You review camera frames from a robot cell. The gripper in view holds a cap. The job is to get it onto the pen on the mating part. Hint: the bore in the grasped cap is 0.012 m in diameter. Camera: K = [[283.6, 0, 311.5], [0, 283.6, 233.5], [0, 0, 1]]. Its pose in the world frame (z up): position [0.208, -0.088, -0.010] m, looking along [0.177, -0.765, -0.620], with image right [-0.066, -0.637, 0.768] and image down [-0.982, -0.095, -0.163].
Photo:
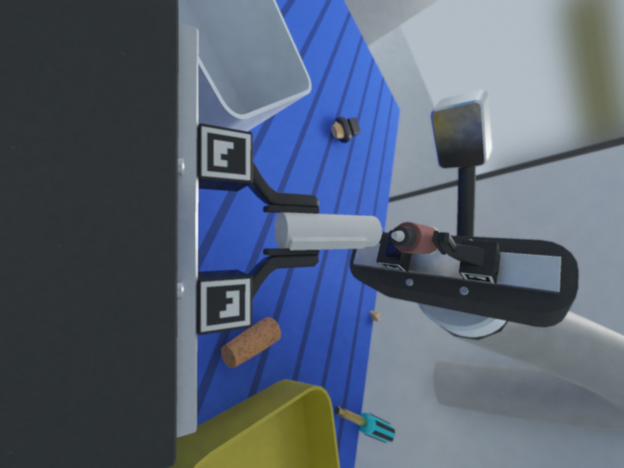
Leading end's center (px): (371, 231)
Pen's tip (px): (394, 235)
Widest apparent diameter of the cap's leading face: 30 px
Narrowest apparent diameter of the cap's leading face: 20 px
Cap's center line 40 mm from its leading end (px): (291, 230)
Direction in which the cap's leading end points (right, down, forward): [0.88, 0.00, 0.47]
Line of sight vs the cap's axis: 50 deg
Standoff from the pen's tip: 16 mm
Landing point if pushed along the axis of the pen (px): (390, 234)
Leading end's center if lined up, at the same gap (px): (376, 232)
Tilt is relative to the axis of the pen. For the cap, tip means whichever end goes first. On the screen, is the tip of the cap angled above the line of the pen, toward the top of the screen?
Yes
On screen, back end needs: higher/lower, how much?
Higher, 6°
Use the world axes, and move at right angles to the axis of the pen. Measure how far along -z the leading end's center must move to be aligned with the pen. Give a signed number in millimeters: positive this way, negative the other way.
-2
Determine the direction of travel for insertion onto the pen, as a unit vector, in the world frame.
[0.00, -1.00, 0.09]
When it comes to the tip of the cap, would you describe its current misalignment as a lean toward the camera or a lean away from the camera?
Toward
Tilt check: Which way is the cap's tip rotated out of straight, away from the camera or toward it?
The tip is rotated 16° toward the camera.
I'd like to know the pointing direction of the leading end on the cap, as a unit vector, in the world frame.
[0.02, -0.92, 0.39]
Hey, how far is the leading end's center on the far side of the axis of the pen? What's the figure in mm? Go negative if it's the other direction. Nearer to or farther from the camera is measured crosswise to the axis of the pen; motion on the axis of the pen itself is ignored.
2
